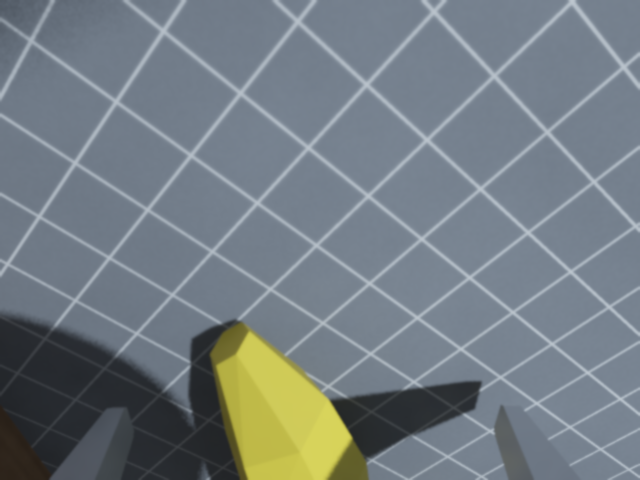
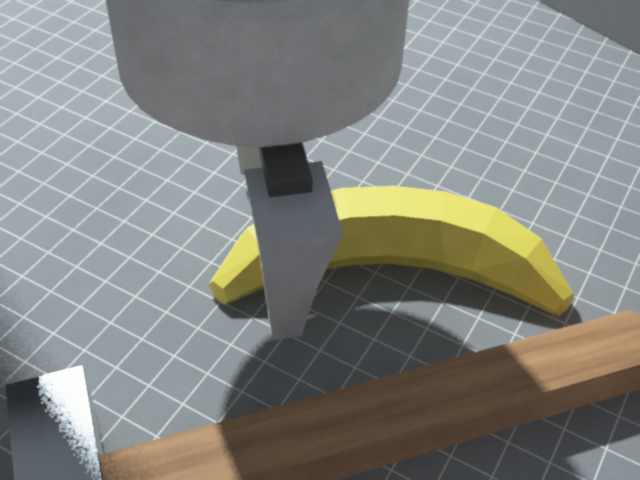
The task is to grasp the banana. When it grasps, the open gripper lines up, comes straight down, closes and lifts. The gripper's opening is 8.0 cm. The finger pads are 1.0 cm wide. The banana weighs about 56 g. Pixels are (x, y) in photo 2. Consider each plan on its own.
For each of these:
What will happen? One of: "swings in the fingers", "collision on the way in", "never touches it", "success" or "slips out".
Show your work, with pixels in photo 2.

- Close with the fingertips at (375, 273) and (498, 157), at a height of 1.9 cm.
Way in: clear.
The fingers overlap it by 0.7 cm from their tips.
They meet a corner or a slope.
That's too steep for friction to hold.
Answer: slips out

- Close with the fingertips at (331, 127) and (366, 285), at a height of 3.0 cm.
Way in: clear.
Between the pads: nothing. They close 0.4 cm short of it.
Answer: never touches it

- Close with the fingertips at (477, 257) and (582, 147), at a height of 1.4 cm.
Way in: a finger hits the banana at (472, 232).
Answer: collision on the way in

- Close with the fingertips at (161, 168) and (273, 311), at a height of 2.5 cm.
Way in: clear.
Between the pads: nothing. They close 1.0 cm short of it.
Answer: never touches it
